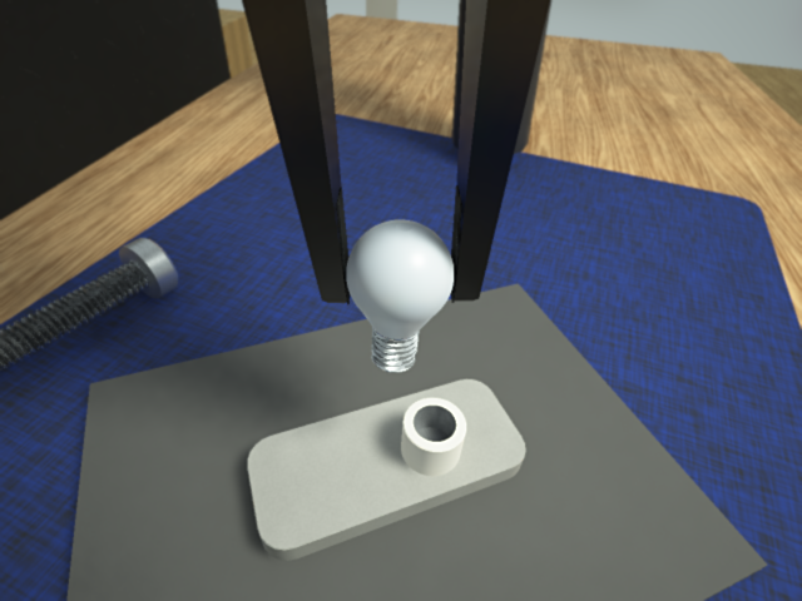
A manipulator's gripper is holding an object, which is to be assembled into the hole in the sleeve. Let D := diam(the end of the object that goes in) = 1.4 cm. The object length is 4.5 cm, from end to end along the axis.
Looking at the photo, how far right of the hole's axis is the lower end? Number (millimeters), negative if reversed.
-16
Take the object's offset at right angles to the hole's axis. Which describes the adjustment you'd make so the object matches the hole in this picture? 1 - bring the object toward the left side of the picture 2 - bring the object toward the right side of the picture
2
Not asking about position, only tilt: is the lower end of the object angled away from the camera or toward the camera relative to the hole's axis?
Toward
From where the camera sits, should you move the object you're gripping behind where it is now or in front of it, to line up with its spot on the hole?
In front
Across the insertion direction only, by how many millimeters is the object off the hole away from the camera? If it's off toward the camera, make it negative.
+1 mm
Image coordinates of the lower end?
(393, 357)
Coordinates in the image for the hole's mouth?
(434, 422)
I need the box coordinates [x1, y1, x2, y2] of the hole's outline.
[413, 404, 456, 442]
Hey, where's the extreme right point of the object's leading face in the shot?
(415, 360)
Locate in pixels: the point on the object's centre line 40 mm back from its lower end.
(402, 245)
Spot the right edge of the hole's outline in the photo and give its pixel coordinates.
(456, 425)
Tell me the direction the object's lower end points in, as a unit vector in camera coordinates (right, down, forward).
[-0.07, 0.80, 0.60]
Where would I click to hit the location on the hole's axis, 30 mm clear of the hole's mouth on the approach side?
(444, 366)
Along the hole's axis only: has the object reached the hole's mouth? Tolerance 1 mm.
No
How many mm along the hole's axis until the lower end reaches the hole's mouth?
30 mm
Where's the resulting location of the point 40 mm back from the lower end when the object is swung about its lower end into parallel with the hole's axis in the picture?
(399, 252)
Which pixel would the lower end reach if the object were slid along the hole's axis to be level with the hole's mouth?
(390, 414)
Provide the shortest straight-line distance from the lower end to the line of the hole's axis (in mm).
16 mm
